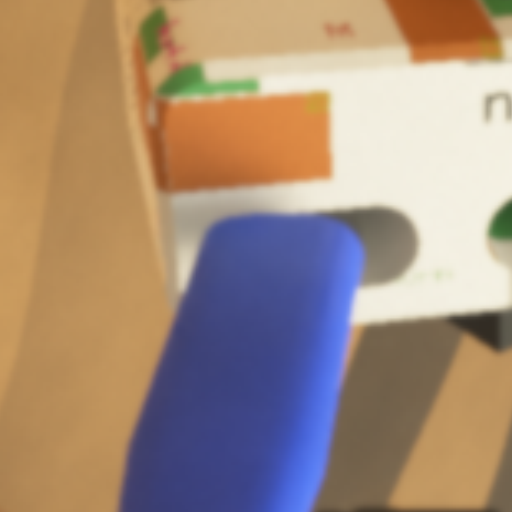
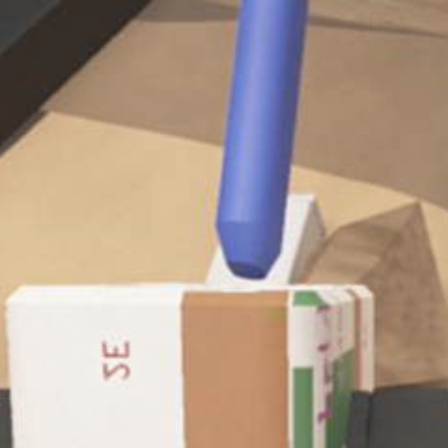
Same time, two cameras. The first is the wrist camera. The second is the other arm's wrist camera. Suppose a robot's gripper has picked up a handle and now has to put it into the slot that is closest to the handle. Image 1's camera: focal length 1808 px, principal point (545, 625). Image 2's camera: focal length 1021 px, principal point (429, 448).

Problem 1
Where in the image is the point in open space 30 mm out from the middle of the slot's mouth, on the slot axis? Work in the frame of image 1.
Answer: (406, 438)

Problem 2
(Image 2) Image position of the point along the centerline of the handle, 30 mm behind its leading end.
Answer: (272, 36)

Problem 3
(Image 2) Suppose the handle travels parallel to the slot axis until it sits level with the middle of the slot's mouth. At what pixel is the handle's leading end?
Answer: (246, 284)

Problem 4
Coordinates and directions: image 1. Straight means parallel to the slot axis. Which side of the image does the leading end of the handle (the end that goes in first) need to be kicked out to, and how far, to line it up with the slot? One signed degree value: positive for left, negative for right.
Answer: 14°

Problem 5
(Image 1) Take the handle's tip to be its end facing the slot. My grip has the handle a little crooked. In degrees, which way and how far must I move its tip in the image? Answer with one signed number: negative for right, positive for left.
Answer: 14°

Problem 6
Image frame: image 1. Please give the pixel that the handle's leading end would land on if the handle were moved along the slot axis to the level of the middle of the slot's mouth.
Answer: (284, 226)

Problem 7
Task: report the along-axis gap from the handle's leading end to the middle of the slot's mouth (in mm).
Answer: 1.6 mm

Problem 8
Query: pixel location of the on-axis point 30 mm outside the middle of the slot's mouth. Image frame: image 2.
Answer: (207, 13)

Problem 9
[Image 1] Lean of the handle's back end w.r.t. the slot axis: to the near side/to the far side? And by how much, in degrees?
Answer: near side, 8°

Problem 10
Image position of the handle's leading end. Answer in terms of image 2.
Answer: (246, 271)

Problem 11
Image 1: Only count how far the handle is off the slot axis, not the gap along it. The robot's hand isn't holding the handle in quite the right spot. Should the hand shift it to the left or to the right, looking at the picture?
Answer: It should shift it to the right.

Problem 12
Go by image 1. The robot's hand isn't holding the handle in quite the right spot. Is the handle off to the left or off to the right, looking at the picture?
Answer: It's off to the left.

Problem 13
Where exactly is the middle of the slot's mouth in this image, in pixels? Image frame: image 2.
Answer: (214, 284)

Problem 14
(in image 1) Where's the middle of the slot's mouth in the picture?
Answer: (337, 250)

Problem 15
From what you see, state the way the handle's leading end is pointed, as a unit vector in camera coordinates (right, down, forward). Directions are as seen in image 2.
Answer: [-0.09, 0.99, -0.10]

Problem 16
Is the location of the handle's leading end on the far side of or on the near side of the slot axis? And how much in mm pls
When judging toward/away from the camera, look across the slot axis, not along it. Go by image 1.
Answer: near side, 3.9 mm

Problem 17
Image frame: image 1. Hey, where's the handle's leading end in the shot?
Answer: (287, 235)

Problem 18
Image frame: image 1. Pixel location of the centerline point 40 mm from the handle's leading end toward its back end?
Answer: (221, 476)

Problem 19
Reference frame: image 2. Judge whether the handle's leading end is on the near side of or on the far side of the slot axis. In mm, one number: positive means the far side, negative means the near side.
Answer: +4.0

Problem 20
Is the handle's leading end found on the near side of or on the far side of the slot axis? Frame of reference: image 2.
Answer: far side
